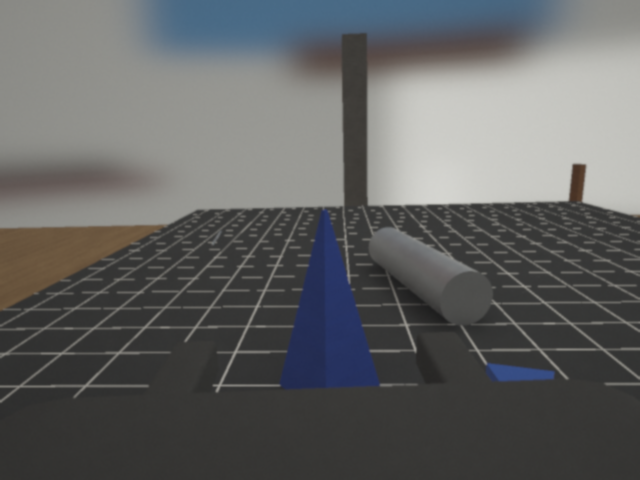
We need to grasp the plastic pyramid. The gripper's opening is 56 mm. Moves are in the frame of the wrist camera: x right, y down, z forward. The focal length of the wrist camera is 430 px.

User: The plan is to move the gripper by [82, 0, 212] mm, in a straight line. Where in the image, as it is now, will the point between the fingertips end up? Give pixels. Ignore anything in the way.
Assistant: [424, 280]

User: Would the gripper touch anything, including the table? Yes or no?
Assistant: Yes

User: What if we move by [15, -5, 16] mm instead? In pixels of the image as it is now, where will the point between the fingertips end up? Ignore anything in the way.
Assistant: [364, 325]

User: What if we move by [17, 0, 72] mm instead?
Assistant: [355, 311]
